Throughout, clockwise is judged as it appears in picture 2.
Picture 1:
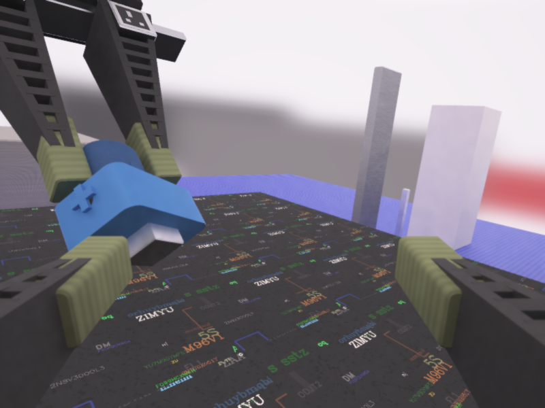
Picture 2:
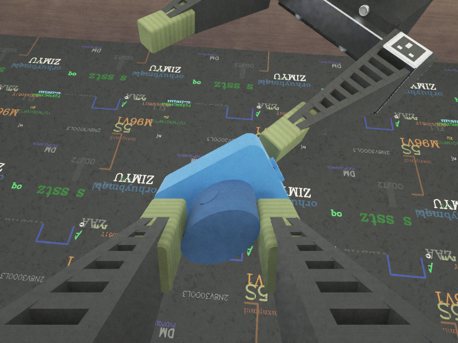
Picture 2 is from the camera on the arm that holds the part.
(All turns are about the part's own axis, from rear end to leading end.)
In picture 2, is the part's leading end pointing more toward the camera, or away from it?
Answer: away

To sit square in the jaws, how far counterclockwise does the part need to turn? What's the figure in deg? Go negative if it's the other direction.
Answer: -29
